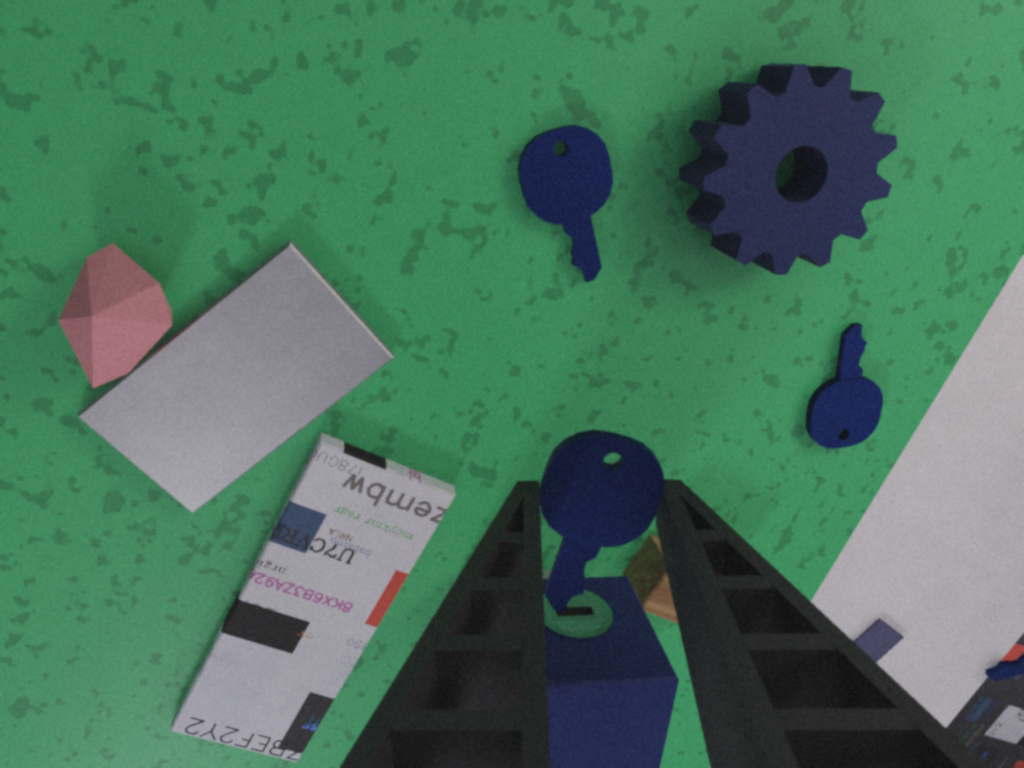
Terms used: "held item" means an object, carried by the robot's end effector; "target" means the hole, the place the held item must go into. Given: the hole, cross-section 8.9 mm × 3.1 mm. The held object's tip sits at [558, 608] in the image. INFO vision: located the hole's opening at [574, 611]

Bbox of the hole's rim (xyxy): [554, 606, 594, 616]
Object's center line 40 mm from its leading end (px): [615, 448]
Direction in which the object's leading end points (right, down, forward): [-0.27, 0.91, 0.33]
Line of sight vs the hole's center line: 52 degrees
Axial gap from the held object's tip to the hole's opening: 6.8 mm
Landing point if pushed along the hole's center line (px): [555, 632]
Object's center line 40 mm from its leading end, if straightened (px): [581, 445]
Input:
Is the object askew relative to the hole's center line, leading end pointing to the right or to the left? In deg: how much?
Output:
Left, 10 degrees
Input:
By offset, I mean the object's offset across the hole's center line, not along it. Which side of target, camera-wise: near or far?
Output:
Near.
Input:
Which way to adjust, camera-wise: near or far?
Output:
Far.
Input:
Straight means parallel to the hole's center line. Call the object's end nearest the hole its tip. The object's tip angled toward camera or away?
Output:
toward
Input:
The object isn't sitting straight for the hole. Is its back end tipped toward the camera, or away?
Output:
Away
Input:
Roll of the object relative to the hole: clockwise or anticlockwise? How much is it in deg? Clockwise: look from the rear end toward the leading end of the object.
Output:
Clockwise, 11 degrees
